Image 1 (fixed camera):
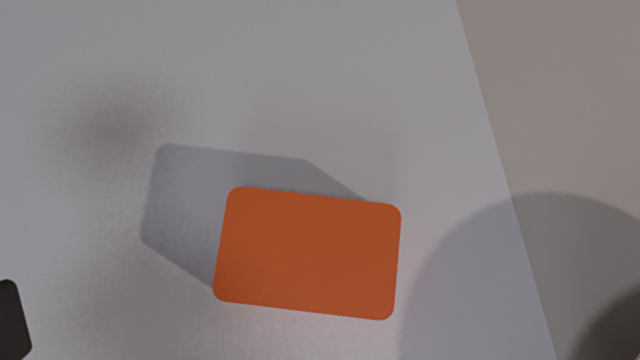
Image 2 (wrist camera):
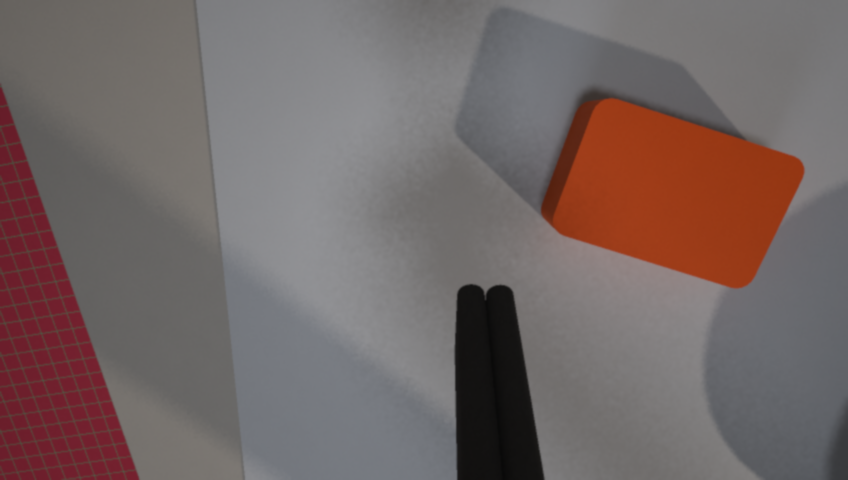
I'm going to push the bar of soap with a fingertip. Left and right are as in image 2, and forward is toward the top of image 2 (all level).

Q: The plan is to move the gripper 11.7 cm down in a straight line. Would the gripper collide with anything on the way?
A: No
